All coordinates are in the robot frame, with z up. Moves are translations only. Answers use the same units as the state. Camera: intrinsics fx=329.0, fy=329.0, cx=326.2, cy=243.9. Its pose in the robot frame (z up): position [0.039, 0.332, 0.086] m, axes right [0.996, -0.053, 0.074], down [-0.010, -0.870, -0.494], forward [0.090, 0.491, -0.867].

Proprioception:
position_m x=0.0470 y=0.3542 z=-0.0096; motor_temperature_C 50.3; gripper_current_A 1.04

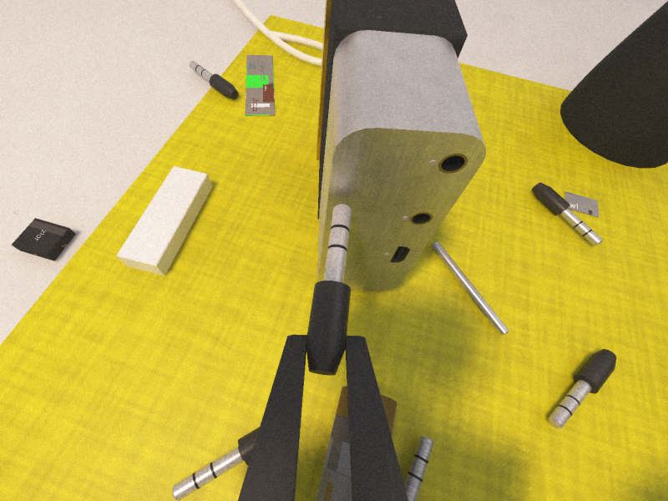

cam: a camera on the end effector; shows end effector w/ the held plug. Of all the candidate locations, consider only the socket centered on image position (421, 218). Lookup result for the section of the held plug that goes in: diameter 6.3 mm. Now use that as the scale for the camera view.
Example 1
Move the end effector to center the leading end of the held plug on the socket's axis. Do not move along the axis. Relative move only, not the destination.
x=0.0310 y=-0.0020 z=-0.0084
